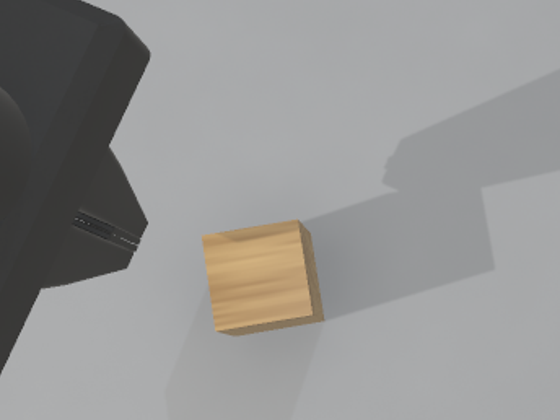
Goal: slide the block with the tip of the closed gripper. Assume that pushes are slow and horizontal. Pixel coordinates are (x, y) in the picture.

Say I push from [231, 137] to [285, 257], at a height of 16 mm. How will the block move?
It slides, and turns clockwise by about 30° (seen from above).
